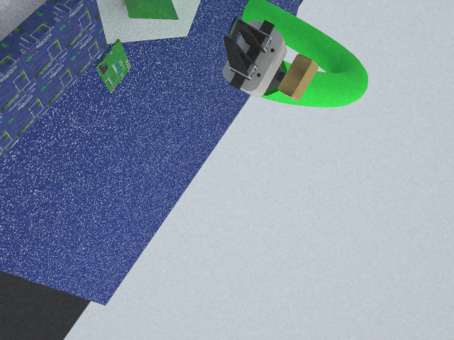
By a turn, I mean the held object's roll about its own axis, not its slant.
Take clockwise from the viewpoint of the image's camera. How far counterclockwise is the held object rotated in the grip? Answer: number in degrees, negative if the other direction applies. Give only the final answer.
6
